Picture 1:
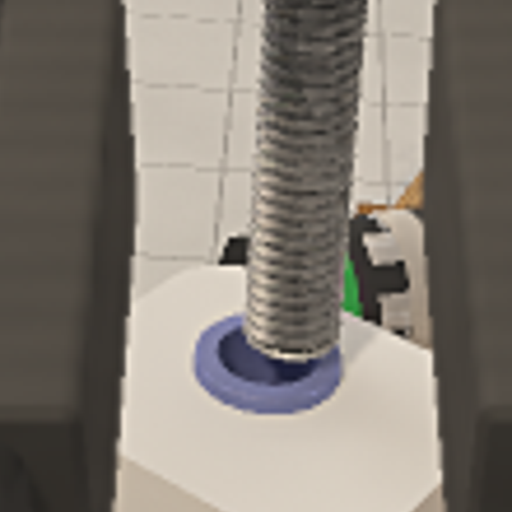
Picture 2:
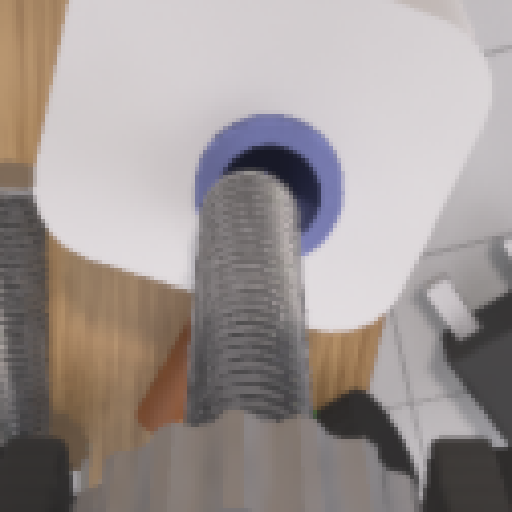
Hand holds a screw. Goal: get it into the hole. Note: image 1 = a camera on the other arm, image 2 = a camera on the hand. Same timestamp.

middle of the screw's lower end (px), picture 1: [291, 335]
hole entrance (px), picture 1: [268, 353]
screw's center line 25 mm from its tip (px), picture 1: [301, 203]
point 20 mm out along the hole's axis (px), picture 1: [278, 251]
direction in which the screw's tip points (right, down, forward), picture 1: [-0.06, 0.87, 0.48]
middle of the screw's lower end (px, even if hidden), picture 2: [248, 215]
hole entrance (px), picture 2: [269, 196]
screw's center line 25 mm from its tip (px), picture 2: [248, 295]
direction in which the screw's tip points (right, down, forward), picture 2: [0.00, -0.68, 0.73]
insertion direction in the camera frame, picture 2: [0.03, -0.67, 0.74]
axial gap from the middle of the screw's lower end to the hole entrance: 0.0037 m
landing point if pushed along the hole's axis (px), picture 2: [249, 205]
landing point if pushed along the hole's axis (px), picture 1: [289, 353]
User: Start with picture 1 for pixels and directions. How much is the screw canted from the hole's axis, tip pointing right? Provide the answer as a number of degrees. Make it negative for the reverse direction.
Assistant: 1.4
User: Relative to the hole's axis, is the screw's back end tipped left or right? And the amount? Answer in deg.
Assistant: 1.4 deg left
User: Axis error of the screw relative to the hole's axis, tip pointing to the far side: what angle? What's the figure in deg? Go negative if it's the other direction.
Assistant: -1.1
